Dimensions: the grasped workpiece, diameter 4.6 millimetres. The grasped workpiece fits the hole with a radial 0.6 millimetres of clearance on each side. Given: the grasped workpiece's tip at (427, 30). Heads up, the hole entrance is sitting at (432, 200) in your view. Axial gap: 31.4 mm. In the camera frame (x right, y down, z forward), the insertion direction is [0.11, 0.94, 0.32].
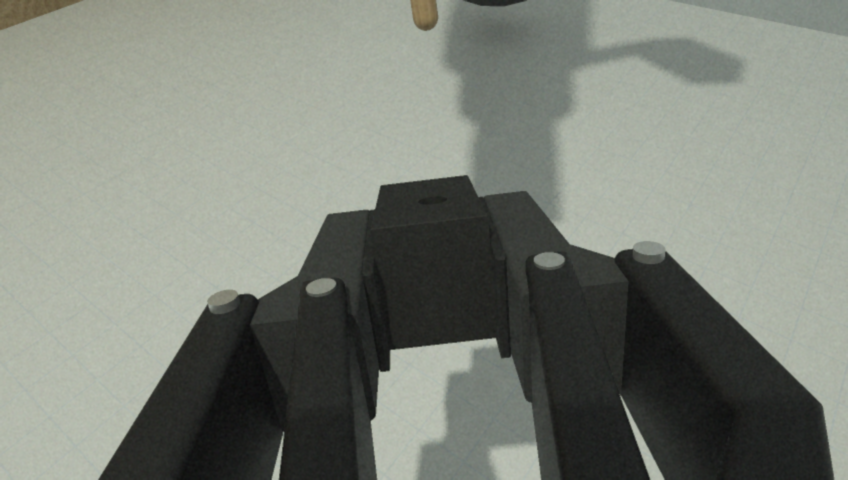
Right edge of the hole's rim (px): (447, 198)
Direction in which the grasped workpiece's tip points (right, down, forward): [0.15, 0.92, 0.37]
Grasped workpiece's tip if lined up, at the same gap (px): (413, 32)
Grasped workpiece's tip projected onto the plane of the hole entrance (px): (445, 198)
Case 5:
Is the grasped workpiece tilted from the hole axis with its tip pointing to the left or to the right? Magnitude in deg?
Right, 2°
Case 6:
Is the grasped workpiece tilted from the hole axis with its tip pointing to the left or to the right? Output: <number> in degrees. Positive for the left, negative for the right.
-2
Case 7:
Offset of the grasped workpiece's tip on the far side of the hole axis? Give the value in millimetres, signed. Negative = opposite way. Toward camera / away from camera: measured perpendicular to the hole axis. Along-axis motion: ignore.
0
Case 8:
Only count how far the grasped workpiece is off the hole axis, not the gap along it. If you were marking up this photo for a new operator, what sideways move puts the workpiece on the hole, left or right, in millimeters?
Left, 3 mm
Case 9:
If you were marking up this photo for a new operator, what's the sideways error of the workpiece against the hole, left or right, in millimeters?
Right, 3 mm
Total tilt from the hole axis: 4°
